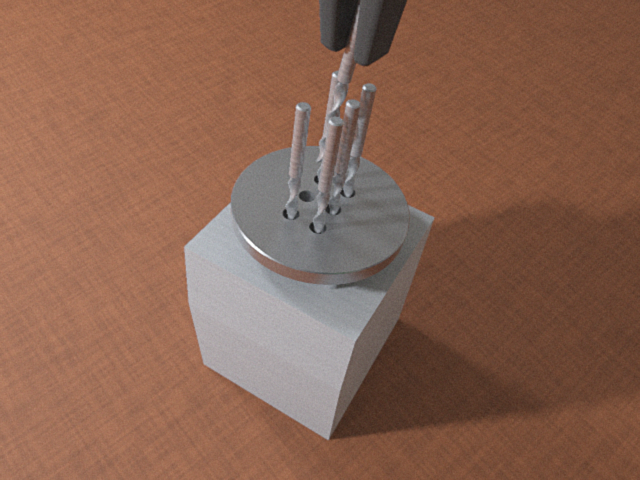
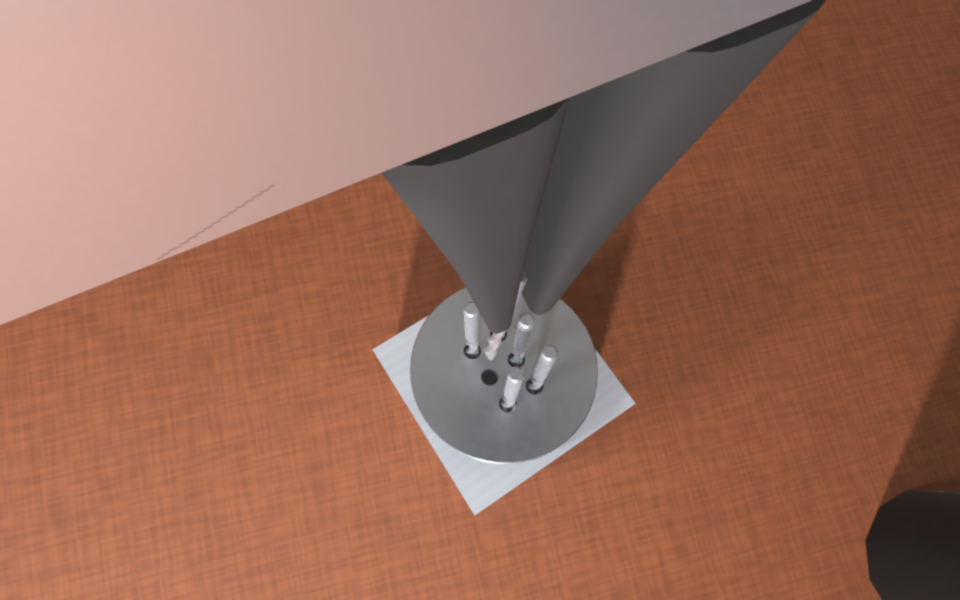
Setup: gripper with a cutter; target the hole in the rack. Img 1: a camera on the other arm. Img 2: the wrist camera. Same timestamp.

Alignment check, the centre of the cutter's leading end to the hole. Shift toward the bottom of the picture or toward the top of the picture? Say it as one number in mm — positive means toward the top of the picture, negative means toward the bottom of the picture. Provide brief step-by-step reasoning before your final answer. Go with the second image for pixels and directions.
Leading end at (488, 354), hole at (489, 376)
Gap along the axis ≈ 17.3 mm
Pushed straight in, it lands at (487, 365)
Its miss has a component of 11.1 px toward the top of the picture
Scale that way ≈ 2.64 px/mm
Offset = 11.1 / 2.64 = 4.2 mm
Answer: -4.2
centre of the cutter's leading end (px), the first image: (320, 159)
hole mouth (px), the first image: (306, 196)
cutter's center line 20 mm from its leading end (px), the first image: (332, 118)
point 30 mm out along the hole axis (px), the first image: (315, 135)
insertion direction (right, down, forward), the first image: [-0.12, 0.66, 0.74]
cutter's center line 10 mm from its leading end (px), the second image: (492, 345)
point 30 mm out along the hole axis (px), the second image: (491, 356)
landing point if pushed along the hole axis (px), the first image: (315, 192)
